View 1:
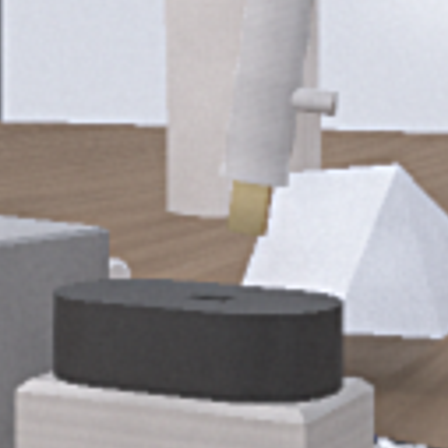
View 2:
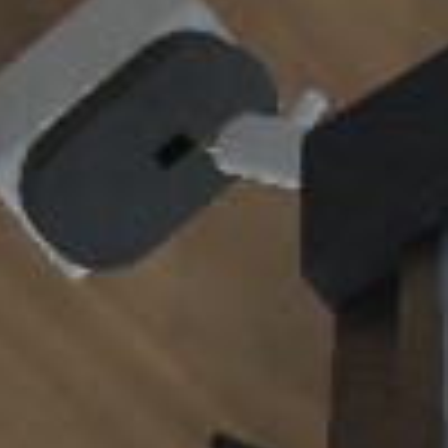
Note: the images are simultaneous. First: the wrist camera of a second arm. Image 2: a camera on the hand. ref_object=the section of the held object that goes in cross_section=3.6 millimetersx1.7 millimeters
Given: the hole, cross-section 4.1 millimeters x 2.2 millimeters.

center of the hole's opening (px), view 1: [209, 297]
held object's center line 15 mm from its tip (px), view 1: [268, 79]
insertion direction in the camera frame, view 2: [-0.37, -0.27, 0.89]
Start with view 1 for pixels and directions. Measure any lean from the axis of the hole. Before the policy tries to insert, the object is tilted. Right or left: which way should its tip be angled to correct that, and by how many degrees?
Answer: Right, 8 degrees
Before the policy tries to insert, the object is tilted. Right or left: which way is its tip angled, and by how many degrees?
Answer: Left, 8 degrees
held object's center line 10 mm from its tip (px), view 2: [260, 147]
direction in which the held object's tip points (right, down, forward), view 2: [-0.45, -0.15, 0.88]
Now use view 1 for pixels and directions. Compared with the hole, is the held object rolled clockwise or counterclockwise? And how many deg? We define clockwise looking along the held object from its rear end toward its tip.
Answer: Hard to tell from this view: somewhere between 6° clockwise and 27° counterclockwise. A closer look or another angle would help.
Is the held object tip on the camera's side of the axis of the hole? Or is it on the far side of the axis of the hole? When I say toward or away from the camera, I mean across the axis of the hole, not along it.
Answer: camera's side
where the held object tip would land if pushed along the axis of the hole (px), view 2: [200, 125]
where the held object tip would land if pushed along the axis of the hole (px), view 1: [246, 299]
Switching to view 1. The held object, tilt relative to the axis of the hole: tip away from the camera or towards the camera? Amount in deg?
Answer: 2° away
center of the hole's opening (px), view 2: [174, 150]
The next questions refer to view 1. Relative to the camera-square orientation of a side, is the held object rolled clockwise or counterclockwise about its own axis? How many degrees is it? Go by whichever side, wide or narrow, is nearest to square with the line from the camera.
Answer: Can't tell exactly from this view: somewhere between 34° clockwise and 11° counterclockwise. A closer look or another angle would help.
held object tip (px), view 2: [219, 138]
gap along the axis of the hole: 6 mm
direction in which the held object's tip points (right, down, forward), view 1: [-0.15, 0.99, 0.08]
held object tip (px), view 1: [246, 233]
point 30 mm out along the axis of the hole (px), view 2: [271, 218]
